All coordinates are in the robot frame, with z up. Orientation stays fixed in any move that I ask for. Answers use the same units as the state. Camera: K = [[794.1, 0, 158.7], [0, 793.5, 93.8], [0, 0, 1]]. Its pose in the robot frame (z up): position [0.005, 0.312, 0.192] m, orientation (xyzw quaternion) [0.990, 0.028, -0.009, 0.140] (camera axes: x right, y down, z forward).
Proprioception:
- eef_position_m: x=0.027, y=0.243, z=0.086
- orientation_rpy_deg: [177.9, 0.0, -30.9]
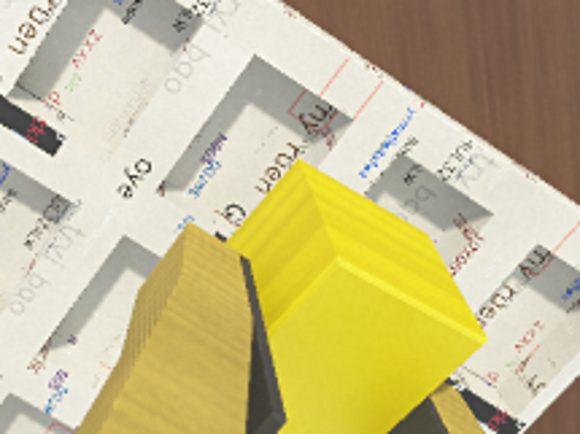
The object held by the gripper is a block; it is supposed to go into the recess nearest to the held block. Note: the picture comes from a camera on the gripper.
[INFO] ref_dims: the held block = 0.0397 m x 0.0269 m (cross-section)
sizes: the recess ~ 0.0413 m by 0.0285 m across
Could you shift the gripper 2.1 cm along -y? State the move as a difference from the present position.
x=0.000, y=-0.021, z=0.000

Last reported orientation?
[177.9, 0.0, -30.9]
